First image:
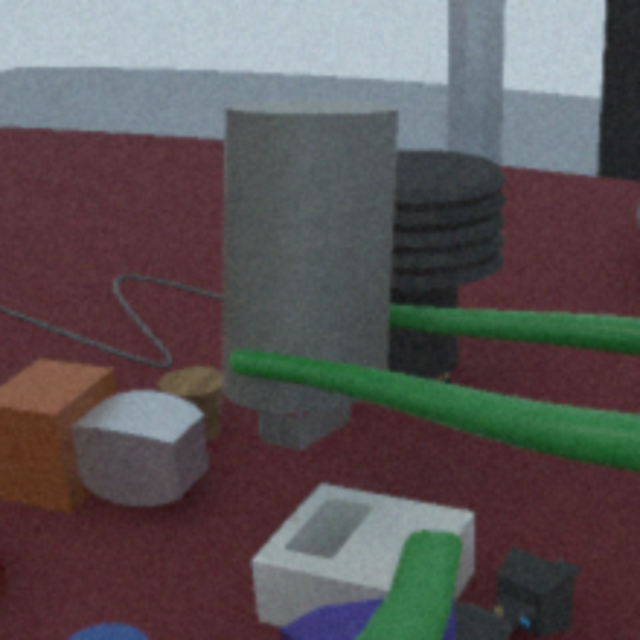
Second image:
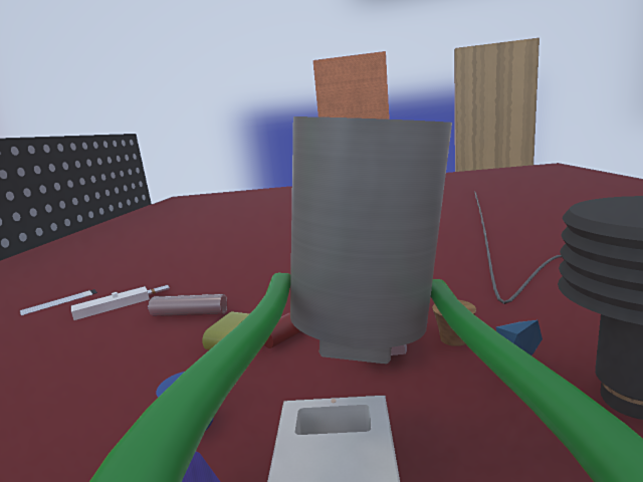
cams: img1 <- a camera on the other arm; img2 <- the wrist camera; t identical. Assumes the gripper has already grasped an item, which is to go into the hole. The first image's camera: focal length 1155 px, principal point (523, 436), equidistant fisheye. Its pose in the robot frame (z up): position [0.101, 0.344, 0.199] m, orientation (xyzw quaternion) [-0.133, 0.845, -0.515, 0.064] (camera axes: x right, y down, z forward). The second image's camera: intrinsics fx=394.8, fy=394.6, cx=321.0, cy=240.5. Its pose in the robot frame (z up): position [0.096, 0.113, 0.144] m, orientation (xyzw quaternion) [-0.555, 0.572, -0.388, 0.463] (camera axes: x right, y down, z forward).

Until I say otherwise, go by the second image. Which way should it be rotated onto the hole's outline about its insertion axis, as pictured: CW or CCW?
CCW
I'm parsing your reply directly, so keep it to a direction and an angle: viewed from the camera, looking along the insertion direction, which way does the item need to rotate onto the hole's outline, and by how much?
counterclockwise 6°
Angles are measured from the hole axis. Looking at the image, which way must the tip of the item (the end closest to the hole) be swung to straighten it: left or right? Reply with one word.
right
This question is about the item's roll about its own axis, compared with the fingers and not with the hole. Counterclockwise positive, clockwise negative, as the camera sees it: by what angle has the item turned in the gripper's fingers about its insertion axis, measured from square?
-7°
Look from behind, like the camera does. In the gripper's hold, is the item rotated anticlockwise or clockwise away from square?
It's rotated clockwise by 7 degrees.
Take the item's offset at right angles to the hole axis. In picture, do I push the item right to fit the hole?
No
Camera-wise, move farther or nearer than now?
Nearer
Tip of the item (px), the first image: (305, 431)
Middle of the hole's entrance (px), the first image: (329, 527)
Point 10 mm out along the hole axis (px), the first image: (327, 492)
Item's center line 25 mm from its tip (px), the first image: (306, 335)
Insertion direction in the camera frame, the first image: [-0.03, 0.89, 0.46]
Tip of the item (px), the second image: (355, 351)
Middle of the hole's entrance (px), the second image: (333, 419)
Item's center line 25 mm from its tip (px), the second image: (359, 288)
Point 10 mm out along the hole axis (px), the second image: (330, 395)
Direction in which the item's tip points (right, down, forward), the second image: [-0.04, 0.96, 0.28]
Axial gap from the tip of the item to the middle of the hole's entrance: 20.5 mm
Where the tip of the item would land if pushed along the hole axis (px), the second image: (359, 398)
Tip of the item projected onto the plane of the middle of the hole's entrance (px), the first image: (310, 501)
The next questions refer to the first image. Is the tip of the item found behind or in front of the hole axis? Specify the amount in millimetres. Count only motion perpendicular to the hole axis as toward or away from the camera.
Behind, 13.4 mm
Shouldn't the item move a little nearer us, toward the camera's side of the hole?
Yes
